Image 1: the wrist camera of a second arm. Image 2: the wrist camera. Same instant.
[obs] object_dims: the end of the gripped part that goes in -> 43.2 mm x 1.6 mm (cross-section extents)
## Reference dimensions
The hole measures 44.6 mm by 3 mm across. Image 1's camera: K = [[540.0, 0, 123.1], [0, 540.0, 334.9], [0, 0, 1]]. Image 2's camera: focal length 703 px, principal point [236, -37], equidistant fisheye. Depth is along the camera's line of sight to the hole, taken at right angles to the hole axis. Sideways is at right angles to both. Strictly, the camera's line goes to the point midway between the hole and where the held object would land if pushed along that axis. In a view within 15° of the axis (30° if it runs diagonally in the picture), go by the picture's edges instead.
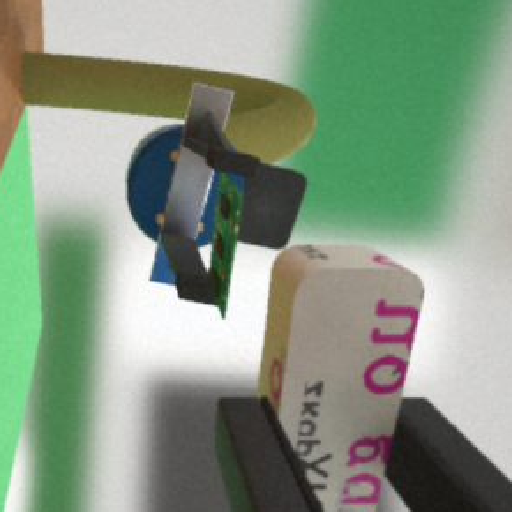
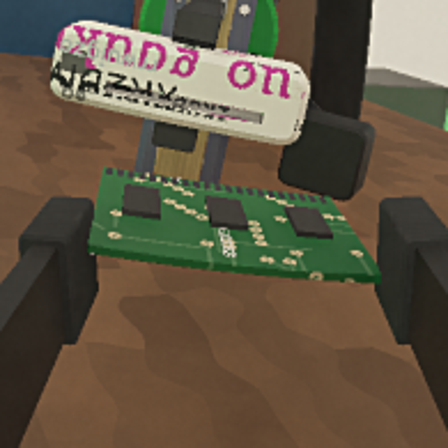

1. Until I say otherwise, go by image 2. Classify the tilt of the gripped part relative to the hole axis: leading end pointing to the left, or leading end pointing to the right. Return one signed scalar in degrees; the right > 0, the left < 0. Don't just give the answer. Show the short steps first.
Leading end at [218, 187]
30 mm back along its center line: [237, 256]
If it were straight, that would be at [212, 250]
The difference has a component of 24.3 px to the right
At about 6.86 px/mm, that's 24.3 / 6.86 = 3.5 mm
Its rear end leans asin(3.5 / 30) = 7° that way, so its leading end points to the left
So: -7
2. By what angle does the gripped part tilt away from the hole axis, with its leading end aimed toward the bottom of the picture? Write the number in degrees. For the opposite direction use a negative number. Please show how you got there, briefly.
Leading end at [218, 187]
30 mm back along its center line: [237, 256]
If it were straight, that would be at [212, 250]
The difference has a component of 6.6 px toward the bottom of the picture
At about 6.11 px/mm, that's 6.6 / 6.11 = 1.1 mm
Its rear end leans asin(1.1 / 30) = 2° that way, so its leading end points toward the top of the picture
So: -2
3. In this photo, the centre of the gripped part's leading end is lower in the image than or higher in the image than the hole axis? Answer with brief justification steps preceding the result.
Leading end at [218, 187], hole at [183, 103]
Gap along the axis ≈ 66.4 mm
Pushed straight in, it lands at [224, 113]
Its miss has a component of 9.9 px toward the bottom of the picture
Scale that way ≈ 3.49 px/mm
Offset = 9.9 / 3.49 = 2.8 mm
So: Lower
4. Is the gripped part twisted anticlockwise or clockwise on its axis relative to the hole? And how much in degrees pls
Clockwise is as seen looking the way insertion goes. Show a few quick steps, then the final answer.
Across its leading end, its midline runs from [104, 170] to [327, 200]
Matched to the hole, that would run from [104, 167] to [326, 202]
So it's rolled about 1° anticlockwise
So: Anticlockwise, 1°
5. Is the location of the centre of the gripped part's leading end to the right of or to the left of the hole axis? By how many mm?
Right, 11.3 mm
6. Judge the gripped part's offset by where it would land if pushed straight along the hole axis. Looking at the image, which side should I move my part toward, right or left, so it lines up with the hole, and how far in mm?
Left, 11.3 mm
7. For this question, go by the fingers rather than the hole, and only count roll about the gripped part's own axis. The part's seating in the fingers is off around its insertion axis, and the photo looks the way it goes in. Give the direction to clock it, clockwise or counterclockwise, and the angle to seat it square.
counterclockwise, 10°
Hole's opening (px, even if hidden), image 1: [285, 393]
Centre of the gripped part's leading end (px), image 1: [231, 262]
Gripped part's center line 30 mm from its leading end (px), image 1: [217, 231]
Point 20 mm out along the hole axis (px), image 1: [263, 355]
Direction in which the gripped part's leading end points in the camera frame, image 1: [0.01, 0.50, -0.86]
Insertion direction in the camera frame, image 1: [0.00, 0.39, -0.92]
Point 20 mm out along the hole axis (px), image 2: [177, 118]
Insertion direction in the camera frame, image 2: [0.00, 0.00, 1.00]
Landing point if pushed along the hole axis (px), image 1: [289, 345]
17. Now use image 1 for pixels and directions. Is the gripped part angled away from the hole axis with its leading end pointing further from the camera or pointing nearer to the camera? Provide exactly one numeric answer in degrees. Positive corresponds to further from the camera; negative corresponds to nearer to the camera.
6
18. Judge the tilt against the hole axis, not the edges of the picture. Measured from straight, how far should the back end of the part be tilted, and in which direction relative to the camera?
6°, away from the camera
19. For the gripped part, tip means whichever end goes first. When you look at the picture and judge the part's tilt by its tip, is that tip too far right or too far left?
The tip is too far left.
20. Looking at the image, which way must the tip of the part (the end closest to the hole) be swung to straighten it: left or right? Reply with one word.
right
